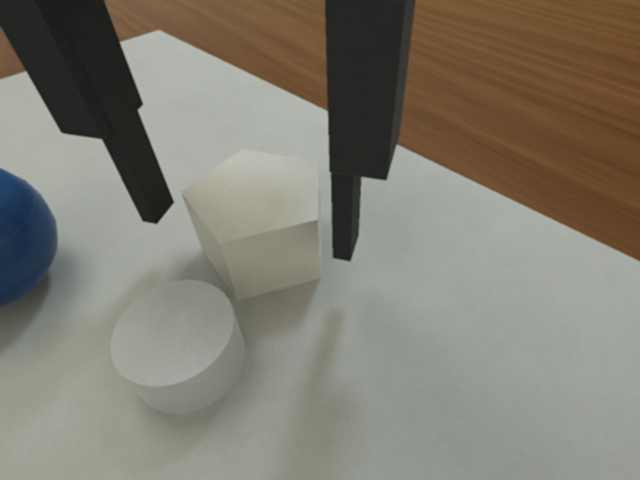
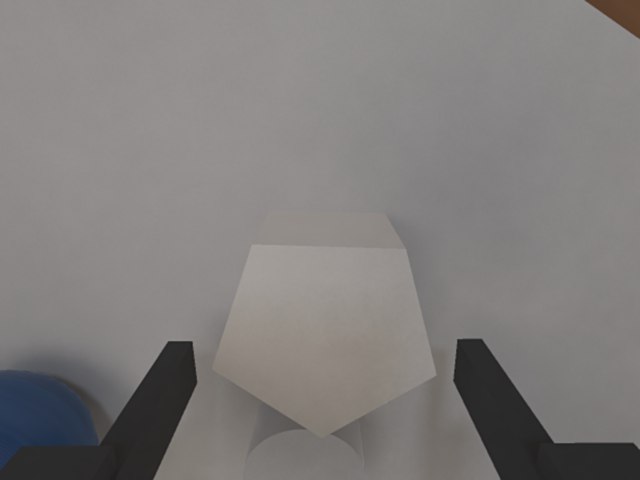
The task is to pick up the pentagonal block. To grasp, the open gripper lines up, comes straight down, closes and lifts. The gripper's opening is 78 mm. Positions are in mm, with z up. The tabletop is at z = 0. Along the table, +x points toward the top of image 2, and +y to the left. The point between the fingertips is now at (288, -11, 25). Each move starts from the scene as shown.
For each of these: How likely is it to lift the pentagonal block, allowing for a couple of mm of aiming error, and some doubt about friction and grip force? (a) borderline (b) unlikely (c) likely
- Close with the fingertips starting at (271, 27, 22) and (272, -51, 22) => b
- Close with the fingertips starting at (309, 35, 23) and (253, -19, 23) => a
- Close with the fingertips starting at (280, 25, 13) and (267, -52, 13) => b
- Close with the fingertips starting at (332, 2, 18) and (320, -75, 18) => b
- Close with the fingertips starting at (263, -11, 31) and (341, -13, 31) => c
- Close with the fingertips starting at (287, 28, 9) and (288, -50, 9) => c
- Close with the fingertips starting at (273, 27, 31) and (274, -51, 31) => b
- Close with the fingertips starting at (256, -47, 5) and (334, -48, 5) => b
